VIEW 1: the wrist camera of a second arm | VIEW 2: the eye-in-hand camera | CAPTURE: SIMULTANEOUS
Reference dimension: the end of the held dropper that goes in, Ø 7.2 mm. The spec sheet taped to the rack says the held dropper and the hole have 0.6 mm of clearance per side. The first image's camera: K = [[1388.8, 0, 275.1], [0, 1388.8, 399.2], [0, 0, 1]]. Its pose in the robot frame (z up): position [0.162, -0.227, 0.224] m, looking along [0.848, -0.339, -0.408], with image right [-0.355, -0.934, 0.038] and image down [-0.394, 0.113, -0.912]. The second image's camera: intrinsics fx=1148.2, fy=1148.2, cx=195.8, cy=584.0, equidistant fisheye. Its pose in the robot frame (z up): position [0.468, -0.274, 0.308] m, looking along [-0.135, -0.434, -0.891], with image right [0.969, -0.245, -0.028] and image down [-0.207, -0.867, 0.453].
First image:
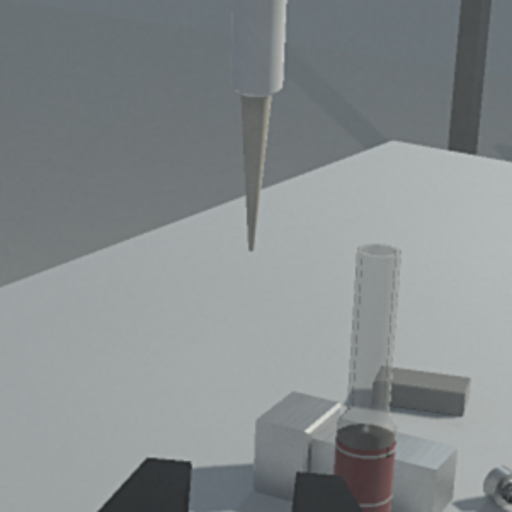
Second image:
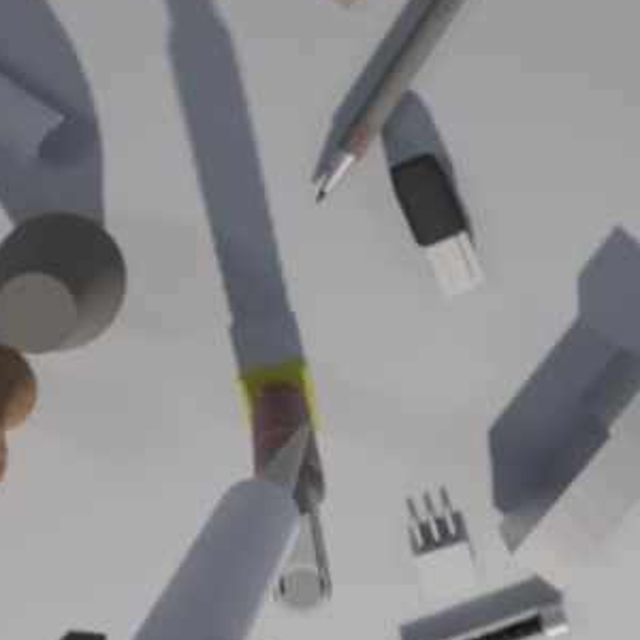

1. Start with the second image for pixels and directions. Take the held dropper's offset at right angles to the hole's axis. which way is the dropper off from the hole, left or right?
right

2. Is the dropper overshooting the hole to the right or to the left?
right

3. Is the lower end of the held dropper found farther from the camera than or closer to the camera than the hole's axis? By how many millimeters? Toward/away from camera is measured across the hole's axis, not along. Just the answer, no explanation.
Closer, 31.5 mm

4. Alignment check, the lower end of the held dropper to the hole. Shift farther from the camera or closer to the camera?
Farther

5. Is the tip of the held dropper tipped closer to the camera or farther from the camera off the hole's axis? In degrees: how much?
Farther, 3.5 degrees

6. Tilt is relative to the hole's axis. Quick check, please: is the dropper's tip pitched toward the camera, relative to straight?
No

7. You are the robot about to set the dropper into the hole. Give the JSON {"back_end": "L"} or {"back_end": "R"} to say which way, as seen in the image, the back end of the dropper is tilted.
{"back_end": "L"}

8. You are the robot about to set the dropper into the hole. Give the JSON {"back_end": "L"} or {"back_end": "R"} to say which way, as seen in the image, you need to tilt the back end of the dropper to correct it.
{"back_end": "R"}

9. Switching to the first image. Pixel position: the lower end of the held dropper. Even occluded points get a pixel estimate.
[251, 250]

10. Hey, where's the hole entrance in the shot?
[379, 250]

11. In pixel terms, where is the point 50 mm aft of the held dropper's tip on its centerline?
[257, 55]

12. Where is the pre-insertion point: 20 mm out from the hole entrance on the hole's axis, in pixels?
[384, 171]

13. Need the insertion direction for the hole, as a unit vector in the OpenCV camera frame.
[-0.04, 0.91, 0.41]

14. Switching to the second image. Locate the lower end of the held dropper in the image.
[305, 426]

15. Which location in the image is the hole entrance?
[302, 589]

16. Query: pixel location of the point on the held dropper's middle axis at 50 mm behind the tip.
[248, 536]

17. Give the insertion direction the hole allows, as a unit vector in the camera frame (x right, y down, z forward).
[0.03, -0.45, 0.89]

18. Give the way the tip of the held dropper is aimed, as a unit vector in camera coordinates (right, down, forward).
[0.24, -0.42, 0.88]

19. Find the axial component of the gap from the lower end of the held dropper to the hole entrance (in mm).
0.3 mm

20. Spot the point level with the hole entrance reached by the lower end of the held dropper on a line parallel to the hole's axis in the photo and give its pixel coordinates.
[305, 426]

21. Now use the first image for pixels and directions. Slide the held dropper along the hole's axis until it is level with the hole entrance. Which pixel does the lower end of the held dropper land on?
[251, 251]
